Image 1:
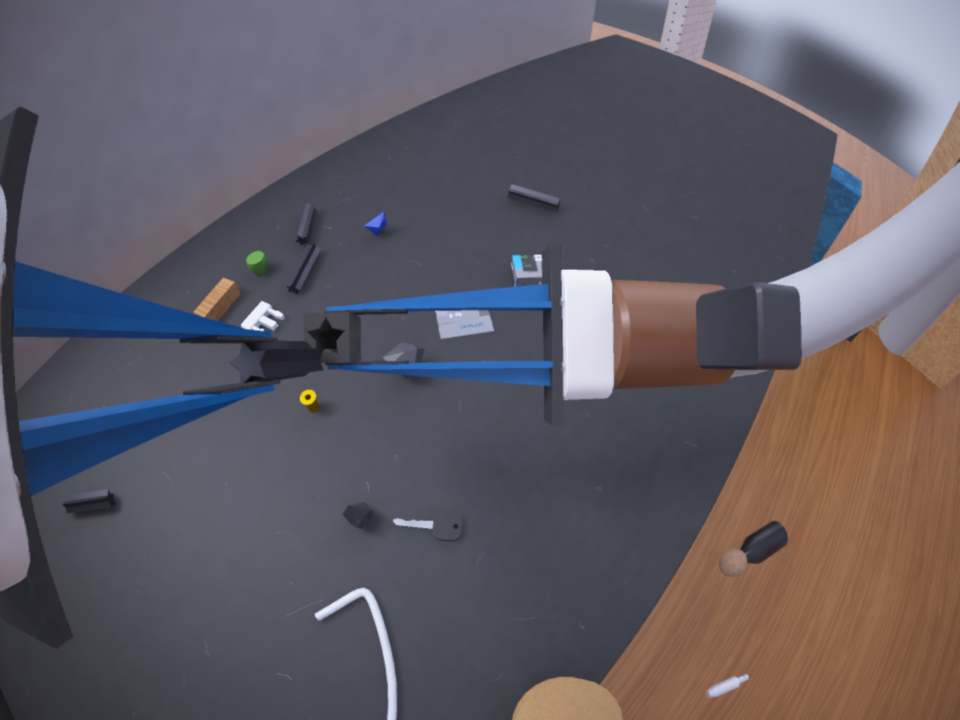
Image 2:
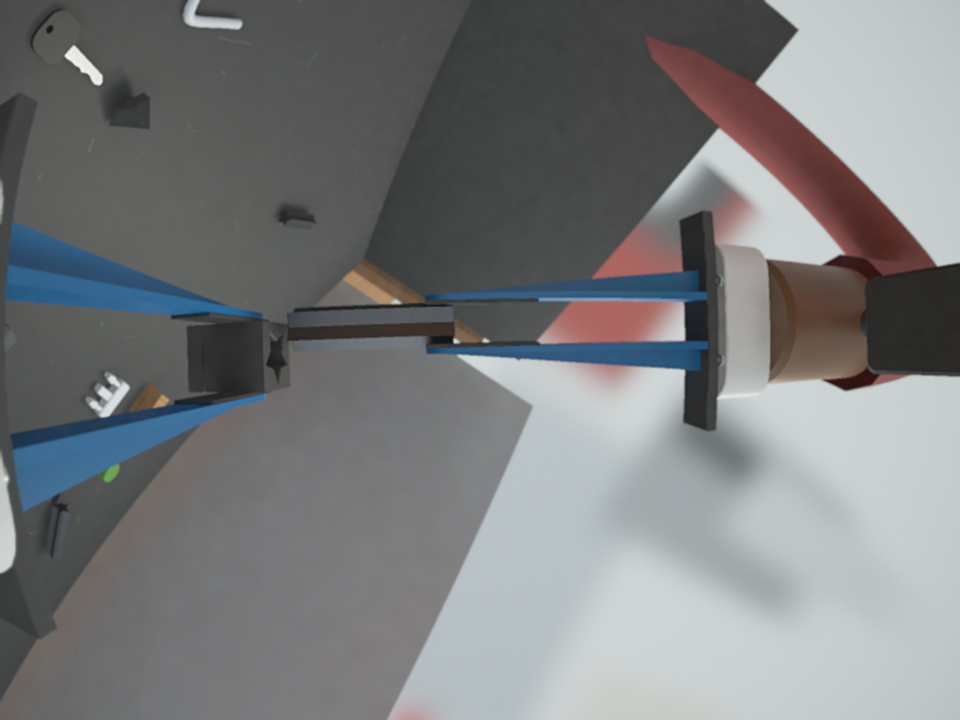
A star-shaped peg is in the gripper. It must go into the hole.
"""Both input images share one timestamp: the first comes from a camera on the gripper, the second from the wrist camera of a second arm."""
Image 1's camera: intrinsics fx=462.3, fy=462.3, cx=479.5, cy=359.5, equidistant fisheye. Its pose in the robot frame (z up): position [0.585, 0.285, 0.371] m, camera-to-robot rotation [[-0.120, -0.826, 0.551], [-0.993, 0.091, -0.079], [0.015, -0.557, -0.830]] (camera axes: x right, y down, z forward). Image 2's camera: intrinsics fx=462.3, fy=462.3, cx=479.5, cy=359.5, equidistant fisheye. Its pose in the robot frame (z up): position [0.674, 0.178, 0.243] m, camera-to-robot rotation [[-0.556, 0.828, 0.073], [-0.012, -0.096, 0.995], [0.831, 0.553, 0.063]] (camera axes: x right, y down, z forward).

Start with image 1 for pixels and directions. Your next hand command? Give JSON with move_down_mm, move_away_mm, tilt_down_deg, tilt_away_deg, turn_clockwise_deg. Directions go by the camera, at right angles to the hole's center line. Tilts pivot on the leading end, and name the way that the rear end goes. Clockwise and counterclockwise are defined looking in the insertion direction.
{"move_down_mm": -10.6, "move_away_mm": -7.1, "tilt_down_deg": 0, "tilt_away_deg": -6, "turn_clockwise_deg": 15}

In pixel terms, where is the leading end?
(310, 358)

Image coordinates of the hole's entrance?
(326, 337)

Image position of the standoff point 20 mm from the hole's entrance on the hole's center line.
(315, 336)

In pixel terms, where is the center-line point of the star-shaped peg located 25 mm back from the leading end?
(290, 360)

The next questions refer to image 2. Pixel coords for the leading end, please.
(291, 328)

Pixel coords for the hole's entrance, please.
(277, 355)

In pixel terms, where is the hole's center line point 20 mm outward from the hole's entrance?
(325, 354)

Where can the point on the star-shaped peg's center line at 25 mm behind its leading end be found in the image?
(353, 326)

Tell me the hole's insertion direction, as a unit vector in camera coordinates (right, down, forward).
[-1.00, 0.03, -0.01]

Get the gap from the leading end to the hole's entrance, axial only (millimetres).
3

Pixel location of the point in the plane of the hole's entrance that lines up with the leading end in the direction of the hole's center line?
(283, 329)

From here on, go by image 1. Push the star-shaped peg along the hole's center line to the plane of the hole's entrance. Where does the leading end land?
(312, 358)
